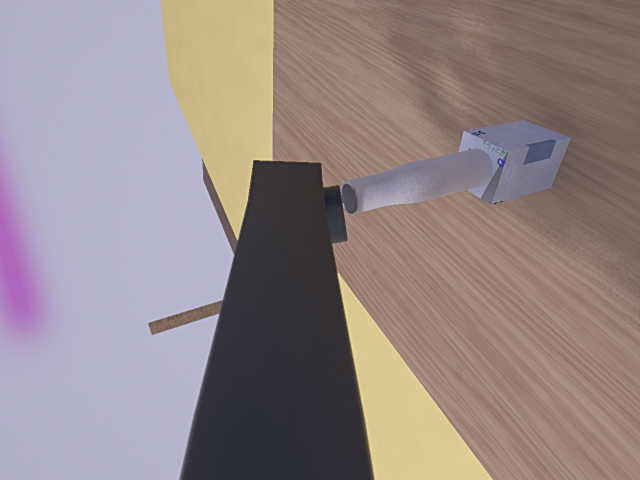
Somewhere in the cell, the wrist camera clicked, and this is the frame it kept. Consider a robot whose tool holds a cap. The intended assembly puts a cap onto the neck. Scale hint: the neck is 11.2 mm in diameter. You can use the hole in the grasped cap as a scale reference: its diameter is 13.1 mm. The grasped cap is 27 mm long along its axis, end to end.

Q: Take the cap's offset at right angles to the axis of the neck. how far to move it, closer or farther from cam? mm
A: farther, 4 mm

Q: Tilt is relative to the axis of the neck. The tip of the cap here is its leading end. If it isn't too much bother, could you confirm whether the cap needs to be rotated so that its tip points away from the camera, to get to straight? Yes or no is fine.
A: Yes

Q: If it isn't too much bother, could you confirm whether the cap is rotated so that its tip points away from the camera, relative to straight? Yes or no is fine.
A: No

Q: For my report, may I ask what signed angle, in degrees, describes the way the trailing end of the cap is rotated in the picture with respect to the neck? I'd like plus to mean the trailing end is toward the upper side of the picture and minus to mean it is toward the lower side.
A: +5°

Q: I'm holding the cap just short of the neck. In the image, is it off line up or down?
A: down
